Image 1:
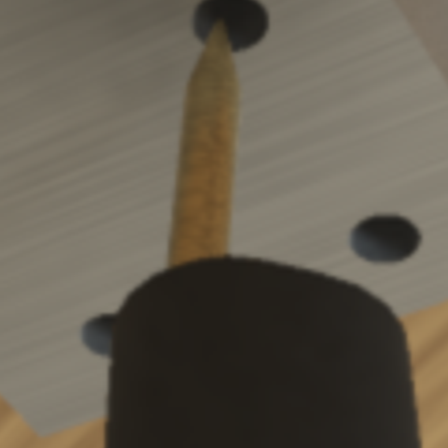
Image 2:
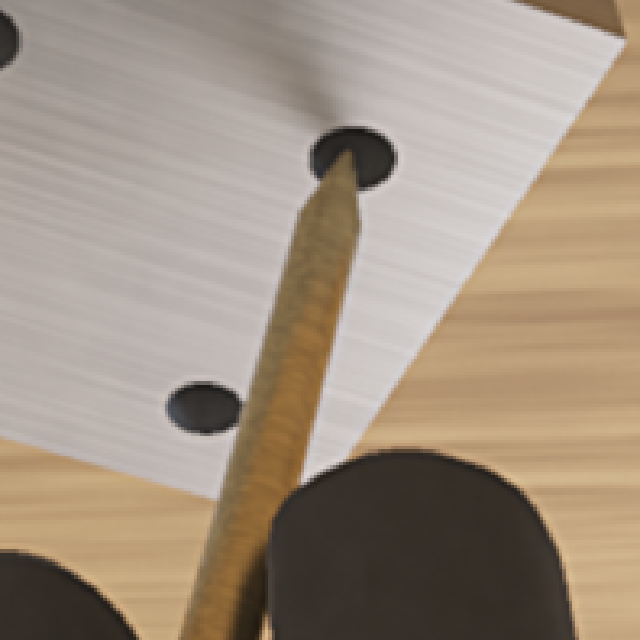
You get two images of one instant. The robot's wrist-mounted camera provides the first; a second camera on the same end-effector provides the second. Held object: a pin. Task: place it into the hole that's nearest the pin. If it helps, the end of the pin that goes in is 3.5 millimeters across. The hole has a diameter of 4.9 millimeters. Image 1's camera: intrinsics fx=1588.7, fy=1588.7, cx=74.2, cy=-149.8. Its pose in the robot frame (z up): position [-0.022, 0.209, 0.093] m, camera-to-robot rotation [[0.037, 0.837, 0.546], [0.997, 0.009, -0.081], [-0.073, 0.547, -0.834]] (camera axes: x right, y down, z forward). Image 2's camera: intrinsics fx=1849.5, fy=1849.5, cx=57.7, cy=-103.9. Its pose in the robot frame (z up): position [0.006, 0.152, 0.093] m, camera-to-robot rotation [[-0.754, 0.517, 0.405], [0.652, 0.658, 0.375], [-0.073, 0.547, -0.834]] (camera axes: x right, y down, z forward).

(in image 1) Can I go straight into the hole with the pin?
No. Swing the pin's back end 5° right and 14° closer to the camera, pivoting on its tip. Move the pin 0.6 mm right. Then guide it straight in.
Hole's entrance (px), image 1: (230,22)
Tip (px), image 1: (219,22)
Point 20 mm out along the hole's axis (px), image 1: (233,264)
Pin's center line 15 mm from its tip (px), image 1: (199,235)
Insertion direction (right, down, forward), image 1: [0.07, -0.55, 0.83]
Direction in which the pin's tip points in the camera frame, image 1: [0.14, -0.73, 0.67]
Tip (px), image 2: (347,154)
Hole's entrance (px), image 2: (352,159)
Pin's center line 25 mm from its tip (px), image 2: (244,547)
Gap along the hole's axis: 0.2 mm
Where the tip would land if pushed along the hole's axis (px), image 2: (347,151)
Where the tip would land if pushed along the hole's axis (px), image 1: (219,20)
